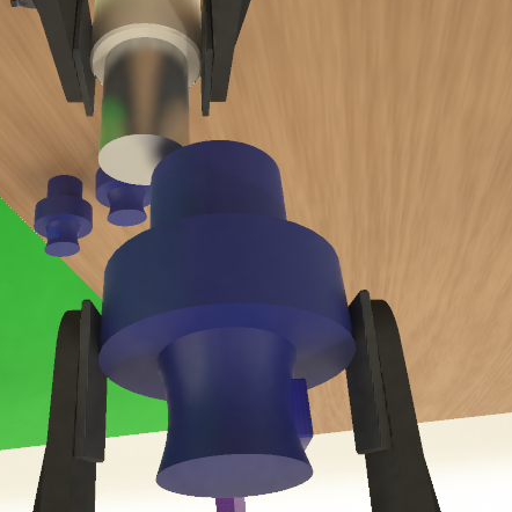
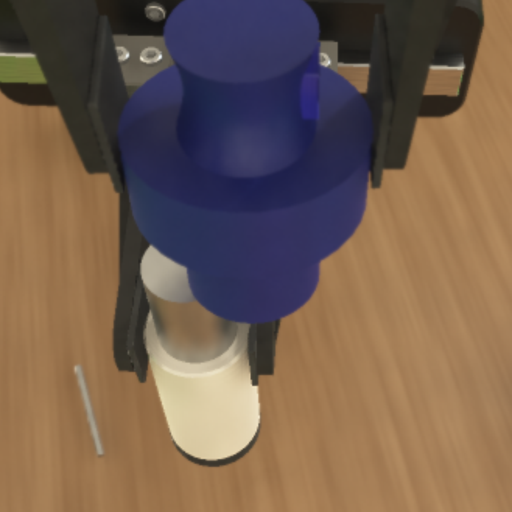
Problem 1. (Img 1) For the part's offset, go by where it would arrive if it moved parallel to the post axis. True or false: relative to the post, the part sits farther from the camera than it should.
True
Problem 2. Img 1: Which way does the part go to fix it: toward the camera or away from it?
Toward the camera, 3.3 mm.
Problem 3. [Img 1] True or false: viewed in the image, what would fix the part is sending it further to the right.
False
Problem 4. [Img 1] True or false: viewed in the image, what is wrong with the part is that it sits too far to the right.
True
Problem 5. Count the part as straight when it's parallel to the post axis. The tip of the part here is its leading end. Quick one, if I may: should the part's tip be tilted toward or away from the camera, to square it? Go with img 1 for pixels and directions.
Toward
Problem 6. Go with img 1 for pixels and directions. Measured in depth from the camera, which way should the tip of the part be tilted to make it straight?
Toward the camera
